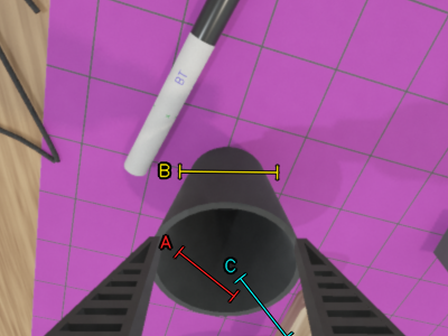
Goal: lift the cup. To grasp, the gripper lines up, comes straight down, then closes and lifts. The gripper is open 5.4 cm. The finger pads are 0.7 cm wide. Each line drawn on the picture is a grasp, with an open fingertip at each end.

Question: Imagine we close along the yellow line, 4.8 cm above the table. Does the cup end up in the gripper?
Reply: No.
